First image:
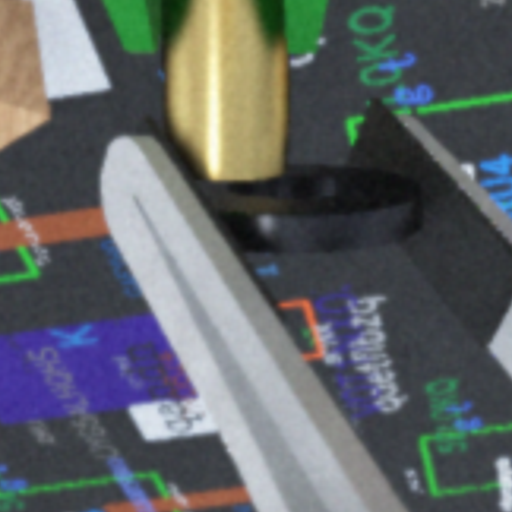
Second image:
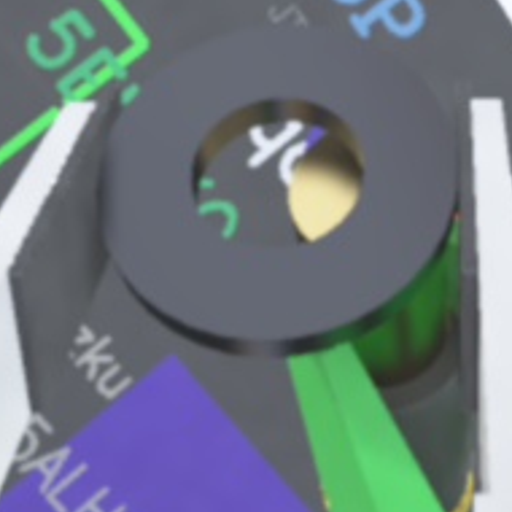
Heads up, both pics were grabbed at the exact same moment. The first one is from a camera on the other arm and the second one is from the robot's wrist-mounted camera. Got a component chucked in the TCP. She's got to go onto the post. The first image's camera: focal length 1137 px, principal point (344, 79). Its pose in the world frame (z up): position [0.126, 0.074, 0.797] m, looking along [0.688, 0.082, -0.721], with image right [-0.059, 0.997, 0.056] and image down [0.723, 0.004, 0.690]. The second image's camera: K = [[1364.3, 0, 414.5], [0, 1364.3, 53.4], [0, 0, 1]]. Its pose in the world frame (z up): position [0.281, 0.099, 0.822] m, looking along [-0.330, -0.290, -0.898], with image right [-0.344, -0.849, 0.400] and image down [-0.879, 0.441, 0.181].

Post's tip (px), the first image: (226, 168)
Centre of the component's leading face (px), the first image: (289, 186)
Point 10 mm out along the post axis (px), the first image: (226, 251)
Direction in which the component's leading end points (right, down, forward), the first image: [0.01, -1.00, -0.09]
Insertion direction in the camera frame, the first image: [0.01, -1.00, -0.10]
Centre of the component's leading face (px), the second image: (282, 193)
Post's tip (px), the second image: (367, 188)
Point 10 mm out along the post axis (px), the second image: (362, 132)
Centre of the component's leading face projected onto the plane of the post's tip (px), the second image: (285, 207)
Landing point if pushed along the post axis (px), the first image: (289, 165)
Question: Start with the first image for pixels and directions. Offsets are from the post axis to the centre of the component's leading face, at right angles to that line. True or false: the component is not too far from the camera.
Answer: False
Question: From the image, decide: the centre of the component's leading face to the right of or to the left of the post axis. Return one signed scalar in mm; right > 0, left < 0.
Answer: 7.6
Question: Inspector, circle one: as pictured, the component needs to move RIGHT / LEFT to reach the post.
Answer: Left
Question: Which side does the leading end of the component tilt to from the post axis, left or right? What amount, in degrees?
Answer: 0°
